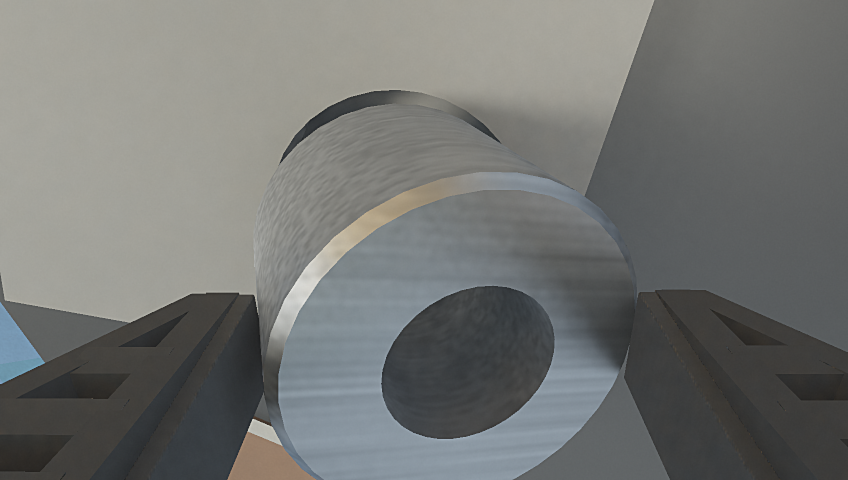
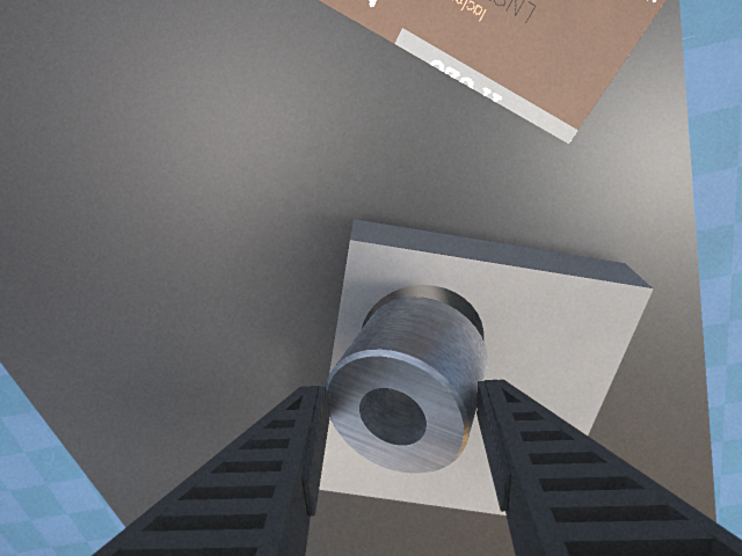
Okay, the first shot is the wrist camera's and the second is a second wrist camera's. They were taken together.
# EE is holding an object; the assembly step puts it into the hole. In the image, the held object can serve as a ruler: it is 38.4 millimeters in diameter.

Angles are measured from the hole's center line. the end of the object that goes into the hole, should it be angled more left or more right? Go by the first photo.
right

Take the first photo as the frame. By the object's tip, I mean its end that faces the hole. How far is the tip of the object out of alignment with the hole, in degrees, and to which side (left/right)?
19 degrees, left

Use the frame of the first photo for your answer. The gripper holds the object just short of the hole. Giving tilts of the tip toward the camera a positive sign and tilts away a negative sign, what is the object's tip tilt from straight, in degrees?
-4°

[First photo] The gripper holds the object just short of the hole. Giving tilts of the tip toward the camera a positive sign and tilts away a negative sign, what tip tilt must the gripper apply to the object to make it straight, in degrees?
+4°

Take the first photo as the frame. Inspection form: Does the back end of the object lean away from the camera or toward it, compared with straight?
The back end leans 4° toward the camera.
